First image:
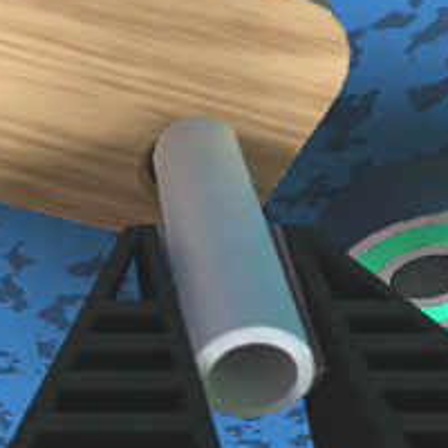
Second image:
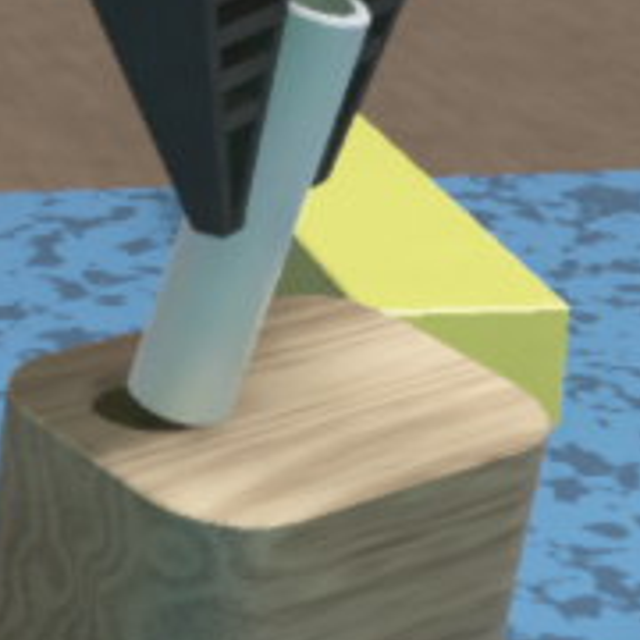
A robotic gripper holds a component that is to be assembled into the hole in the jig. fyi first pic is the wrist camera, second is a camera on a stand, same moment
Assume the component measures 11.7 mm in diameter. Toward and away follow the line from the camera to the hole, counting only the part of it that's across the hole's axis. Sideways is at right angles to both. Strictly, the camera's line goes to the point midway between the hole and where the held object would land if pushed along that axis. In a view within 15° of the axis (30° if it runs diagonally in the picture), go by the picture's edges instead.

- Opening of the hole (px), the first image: [189, 167]
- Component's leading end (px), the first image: [195, 153]
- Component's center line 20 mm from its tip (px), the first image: [214, 226]
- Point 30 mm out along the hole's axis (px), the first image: [224, 311]
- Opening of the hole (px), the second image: [146, 401]
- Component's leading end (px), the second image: [178, 396]
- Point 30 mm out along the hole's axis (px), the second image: [184, 152]
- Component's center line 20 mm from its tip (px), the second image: [233, 239]
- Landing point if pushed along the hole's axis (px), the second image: [176, 413]
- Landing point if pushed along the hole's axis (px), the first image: [193, 145]

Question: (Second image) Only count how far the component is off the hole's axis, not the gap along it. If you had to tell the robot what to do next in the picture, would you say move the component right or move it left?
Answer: I'd say move it left.

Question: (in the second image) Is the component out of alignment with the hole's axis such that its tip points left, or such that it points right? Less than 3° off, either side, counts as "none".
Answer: Left

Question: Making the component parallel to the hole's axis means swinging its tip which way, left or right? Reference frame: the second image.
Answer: Right

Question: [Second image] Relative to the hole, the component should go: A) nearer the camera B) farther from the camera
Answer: B

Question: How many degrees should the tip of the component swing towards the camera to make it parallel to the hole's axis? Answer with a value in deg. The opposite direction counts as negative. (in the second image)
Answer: 1
